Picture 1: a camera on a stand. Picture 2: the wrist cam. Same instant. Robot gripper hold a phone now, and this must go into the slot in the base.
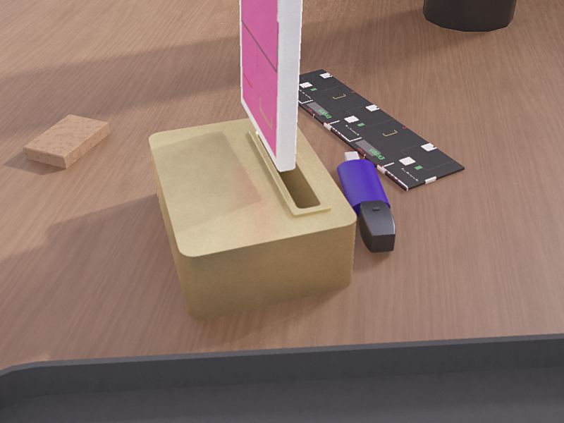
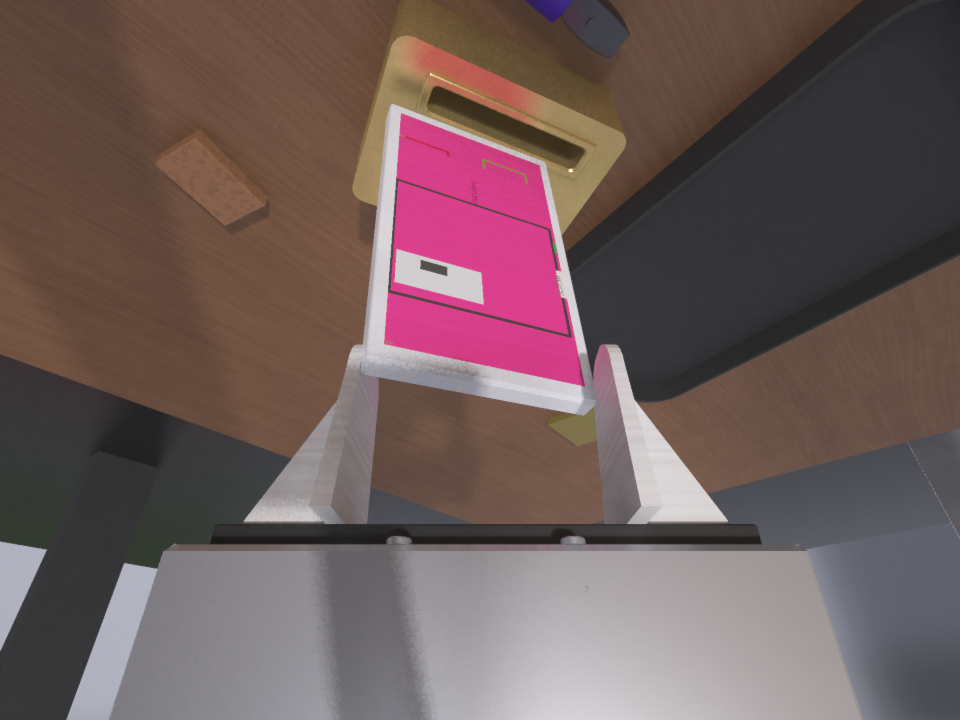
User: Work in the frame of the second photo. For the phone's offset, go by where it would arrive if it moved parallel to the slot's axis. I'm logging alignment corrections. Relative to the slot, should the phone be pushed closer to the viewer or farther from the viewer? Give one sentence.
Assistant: It should be pushed farther from the viewer.

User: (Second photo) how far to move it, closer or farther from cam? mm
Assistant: farther, 2 mm

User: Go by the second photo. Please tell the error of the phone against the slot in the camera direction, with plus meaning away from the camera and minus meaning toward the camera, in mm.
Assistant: -2 mm

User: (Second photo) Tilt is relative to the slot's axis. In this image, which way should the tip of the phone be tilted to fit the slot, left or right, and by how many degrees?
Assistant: Right, 2.2 degrees

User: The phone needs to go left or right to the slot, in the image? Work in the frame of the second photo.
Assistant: Right

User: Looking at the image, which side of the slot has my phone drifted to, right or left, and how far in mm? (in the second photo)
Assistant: Left, 15 mm

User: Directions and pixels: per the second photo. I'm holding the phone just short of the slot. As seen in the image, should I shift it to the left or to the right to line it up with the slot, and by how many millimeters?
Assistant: To the right, 15 mm

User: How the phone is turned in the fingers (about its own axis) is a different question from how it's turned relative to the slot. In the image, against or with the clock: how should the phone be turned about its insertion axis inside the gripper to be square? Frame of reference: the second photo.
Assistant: against the clock

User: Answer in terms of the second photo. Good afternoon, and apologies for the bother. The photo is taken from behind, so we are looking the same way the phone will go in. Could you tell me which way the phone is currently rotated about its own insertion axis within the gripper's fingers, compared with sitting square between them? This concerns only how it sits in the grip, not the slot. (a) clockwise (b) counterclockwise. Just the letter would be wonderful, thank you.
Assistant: a

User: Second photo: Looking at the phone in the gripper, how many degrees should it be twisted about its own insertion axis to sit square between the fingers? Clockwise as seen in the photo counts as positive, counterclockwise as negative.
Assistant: -23.7°
